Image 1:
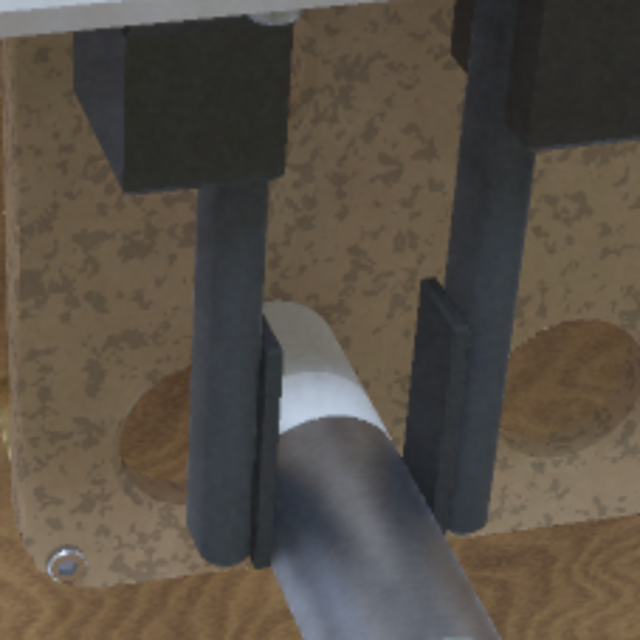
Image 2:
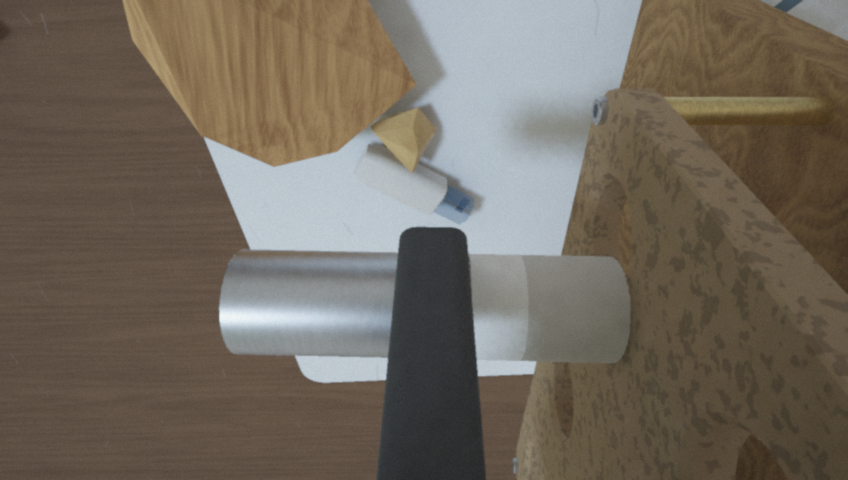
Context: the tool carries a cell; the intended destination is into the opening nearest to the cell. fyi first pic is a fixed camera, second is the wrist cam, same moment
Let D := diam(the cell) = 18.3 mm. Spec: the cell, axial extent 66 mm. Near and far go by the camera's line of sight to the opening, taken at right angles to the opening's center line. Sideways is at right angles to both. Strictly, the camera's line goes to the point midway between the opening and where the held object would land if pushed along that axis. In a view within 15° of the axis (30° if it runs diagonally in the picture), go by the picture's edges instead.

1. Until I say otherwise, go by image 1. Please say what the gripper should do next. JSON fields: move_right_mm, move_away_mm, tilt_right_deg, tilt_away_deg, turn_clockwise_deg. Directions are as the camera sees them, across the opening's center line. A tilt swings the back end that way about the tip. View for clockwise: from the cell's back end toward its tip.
{"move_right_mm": -10.8, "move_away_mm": 7.0, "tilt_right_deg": 1, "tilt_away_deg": 0, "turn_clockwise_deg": 0}
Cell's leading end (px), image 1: [263, 363]
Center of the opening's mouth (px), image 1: [203, 442]
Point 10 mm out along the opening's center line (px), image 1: [225, 488]
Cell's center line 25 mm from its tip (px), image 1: [321, 481]
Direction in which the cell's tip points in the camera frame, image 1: [-0.20, -0.60, 0.77]
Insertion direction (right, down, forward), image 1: [-0.21, -0.59, 0.78]
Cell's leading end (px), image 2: [611, 309]
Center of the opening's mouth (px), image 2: [604, 238]
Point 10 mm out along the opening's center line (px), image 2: [549, 238]
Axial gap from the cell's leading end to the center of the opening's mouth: 0 mm
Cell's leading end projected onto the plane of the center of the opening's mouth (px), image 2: [612, 309]
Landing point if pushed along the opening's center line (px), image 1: [262, 362]
